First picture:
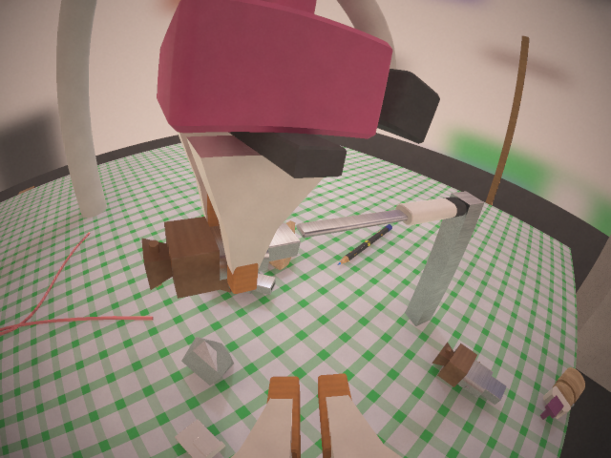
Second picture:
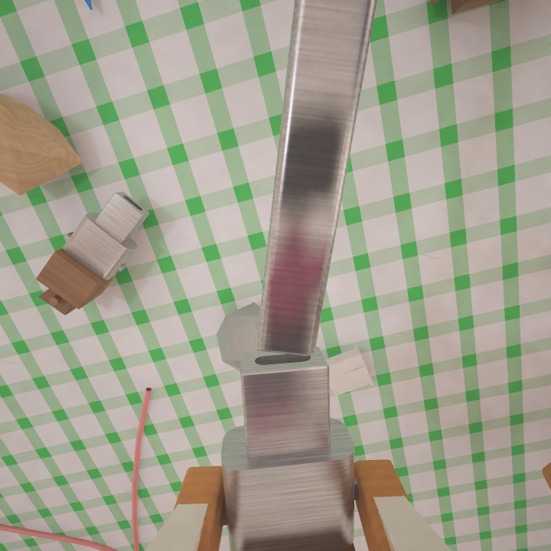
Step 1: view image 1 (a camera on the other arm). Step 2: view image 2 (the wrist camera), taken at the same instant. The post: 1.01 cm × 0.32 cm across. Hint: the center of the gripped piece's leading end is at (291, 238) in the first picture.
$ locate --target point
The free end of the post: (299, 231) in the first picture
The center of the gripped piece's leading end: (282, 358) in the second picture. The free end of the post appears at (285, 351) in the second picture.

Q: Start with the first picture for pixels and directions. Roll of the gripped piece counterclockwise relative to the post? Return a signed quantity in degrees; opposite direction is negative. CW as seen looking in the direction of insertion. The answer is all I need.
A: -5

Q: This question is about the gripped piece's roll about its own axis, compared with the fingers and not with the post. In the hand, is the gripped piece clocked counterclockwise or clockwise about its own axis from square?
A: clockwise

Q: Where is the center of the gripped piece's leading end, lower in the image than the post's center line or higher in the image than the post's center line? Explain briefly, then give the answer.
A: Leading end at (291, 238), post at (299, 231)
Gap along the axis ≈ 3.8 mm
Pushed straight on, it lands at (298, 237)
Its miss has a component of 6.5 px down in the image
Scale that way ≈ 2.12 px/mm
Offset = 6.5 / 2.12 = 3.1 mm
=> lower

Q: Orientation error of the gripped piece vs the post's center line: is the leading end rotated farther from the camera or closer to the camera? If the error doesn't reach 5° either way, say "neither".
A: farther

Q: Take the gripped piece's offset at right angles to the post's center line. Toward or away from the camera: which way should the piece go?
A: Toward the camera

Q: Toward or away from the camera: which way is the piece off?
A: Away from the camera

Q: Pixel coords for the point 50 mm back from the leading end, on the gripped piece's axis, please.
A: (184, 257)

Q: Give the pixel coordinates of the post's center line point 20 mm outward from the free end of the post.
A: (257, 237)

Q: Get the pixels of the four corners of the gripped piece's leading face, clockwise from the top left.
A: (285, 222), (301, 241), (297, 256), (282, 236)

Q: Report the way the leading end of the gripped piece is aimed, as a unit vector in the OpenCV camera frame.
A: [0.86, -0.14, 0.50]

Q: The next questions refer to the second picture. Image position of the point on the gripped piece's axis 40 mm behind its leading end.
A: (291, 533)

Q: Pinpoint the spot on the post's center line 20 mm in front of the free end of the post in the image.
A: (271, 442)

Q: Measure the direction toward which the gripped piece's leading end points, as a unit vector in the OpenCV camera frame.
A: [-0.05, -0.98, -0.21]

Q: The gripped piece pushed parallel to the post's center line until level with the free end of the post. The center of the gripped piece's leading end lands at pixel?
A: (285, 340)
